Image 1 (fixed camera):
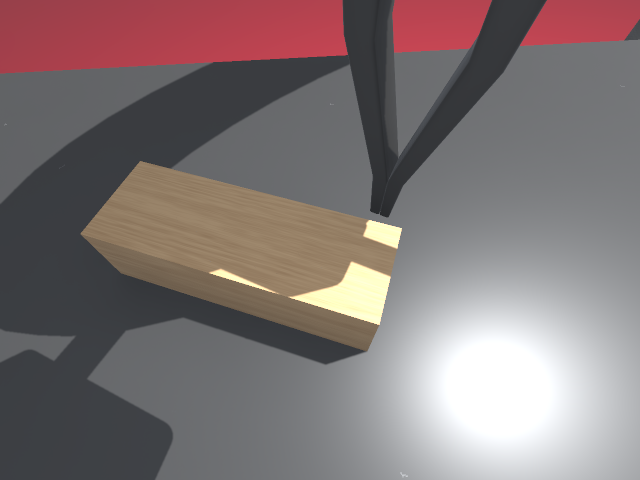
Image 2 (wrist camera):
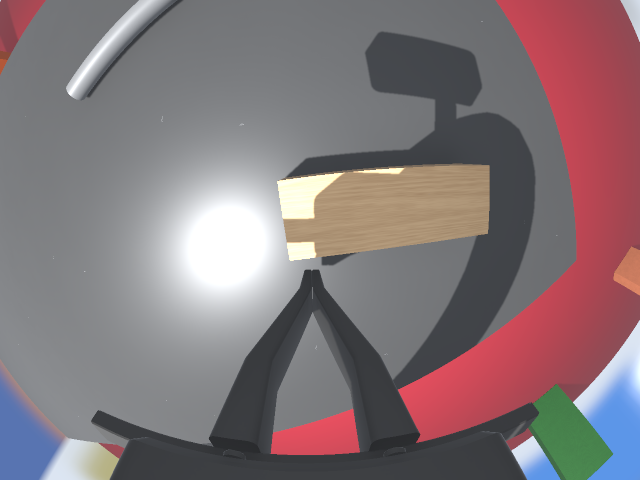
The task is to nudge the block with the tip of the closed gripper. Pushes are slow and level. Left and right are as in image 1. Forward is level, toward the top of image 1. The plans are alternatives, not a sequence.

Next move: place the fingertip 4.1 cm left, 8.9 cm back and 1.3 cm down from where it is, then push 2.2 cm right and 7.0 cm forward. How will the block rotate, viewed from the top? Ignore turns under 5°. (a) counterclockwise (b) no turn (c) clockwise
a

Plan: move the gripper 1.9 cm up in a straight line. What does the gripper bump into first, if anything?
Nothing

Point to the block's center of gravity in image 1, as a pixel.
(249, 252)

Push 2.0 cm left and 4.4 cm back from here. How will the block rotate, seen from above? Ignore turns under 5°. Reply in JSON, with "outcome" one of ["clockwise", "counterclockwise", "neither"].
{"outcome": "clockwise"}

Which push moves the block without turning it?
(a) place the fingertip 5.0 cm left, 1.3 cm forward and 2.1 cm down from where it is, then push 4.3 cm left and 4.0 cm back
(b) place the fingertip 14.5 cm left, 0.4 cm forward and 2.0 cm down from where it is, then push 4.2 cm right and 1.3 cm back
(b)

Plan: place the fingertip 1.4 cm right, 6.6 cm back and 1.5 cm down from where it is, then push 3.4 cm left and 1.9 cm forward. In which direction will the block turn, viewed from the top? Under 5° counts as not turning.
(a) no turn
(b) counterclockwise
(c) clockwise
a

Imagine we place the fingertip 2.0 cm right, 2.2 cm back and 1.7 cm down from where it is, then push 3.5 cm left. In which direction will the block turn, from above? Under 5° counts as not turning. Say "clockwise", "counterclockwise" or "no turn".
no turn

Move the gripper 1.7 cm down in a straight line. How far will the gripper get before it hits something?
All the way
